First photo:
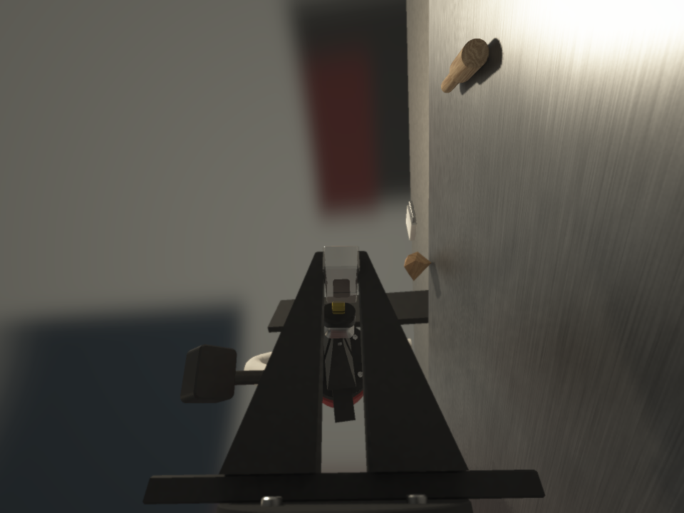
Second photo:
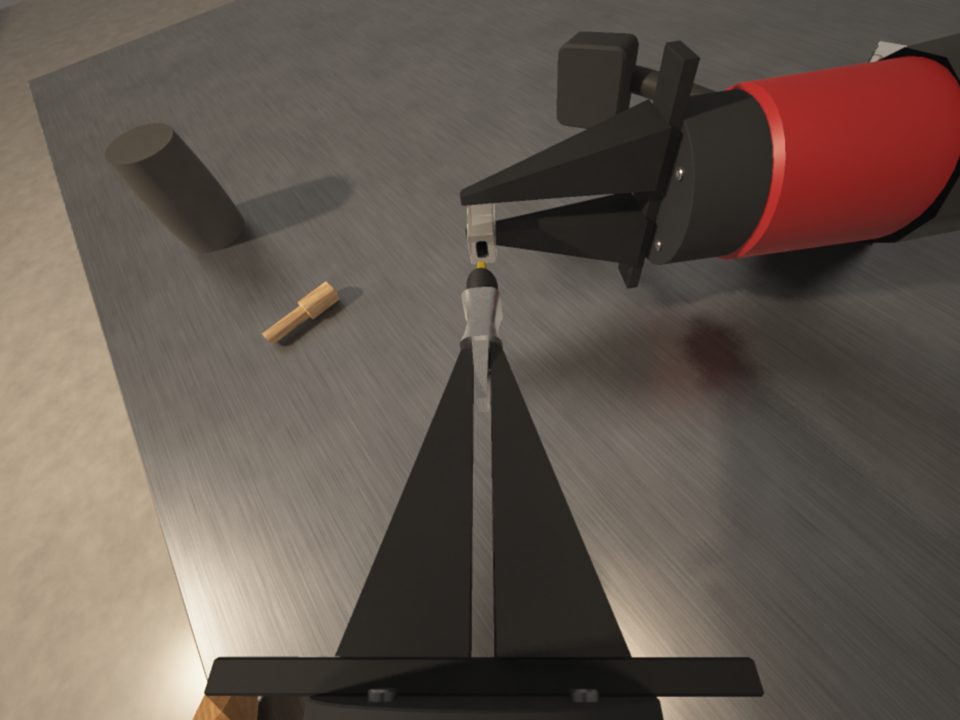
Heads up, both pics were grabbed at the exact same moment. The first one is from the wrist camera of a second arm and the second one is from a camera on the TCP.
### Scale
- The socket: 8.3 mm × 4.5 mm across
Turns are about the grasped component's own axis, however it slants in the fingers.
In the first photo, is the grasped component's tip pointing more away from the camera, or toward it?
Toward

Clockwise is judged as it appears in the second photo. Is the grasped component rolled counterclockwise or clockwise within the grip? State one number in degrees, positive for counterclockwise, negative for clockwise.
6
